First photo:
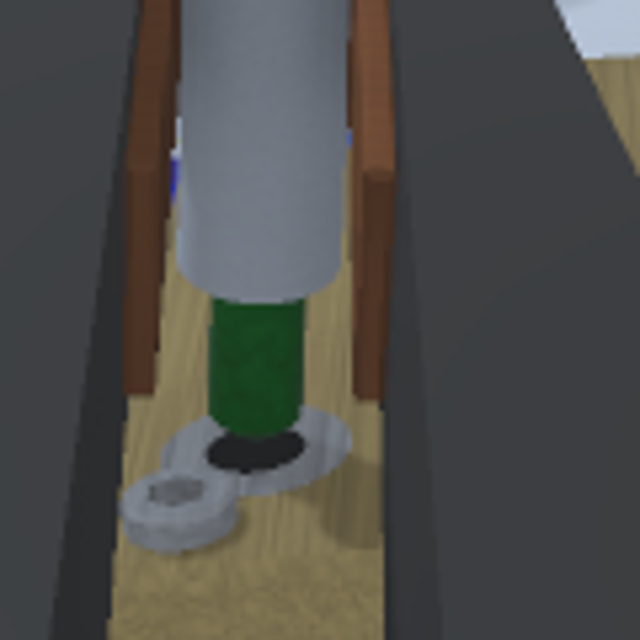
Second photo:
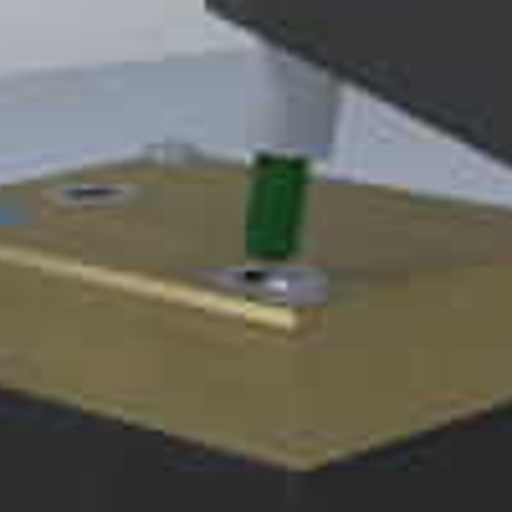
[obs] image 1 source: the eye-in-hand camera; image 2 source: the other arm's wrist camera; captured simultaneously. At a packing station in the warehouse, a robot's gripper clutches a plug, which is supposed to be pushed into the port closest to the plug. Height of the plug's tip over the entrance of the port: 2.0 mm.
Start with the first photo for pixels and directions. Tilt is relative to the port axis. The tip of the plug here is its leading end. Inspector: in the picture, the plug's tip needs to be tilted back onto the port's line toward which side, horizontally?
Right

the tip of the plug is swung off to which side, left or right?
left

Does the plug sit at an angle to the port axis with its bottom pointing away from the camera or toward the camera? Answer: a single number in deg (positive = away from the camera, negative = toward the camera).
8

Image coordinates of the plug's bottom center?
(254, 419)

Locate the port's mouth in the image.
(255, 449)

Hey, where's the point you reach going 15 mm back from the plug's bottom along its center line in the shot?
(260, 198)

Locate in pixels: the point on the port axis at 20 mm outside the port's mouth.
(216, 133)

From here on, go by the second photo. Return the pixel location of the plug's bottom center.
(268, 257)

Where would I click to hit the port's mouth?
(267, 276)

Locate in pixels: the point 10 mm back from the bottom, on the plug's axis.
(283, 158)

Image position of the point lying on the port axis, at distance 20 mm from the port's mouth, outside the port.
(258, 75)

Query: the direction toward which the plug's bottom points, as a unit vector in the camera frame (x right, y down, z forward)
[-0.17, 0.94, 0.31]

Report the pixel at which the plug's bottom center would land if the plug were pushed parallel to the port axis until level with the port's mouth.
(269, 276)

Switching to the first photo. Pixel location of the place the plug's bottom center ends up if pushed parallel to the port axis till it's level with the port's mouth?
(258, 450)

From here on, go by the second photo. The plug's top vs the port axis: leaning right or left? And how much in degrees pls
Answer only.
11 deg right
